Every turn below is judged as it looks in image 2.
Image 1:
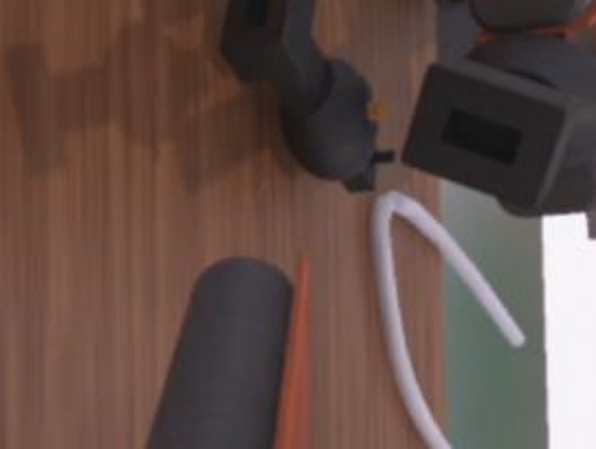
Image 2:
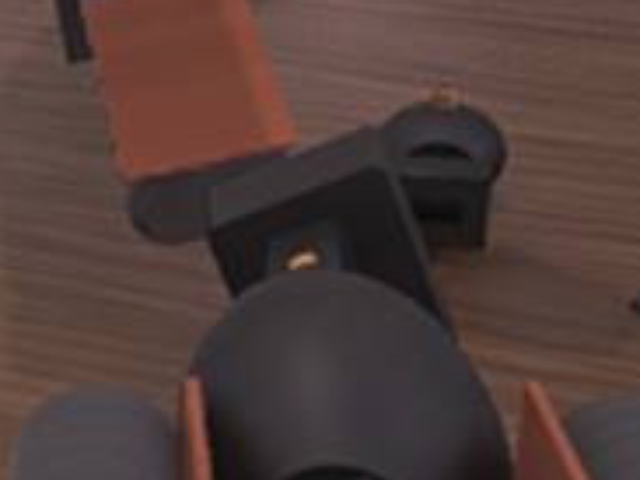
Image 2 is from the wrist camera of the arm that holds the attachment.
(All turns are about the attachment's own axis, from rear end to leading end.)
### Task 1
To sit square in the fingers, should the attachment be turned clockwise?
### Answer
yes
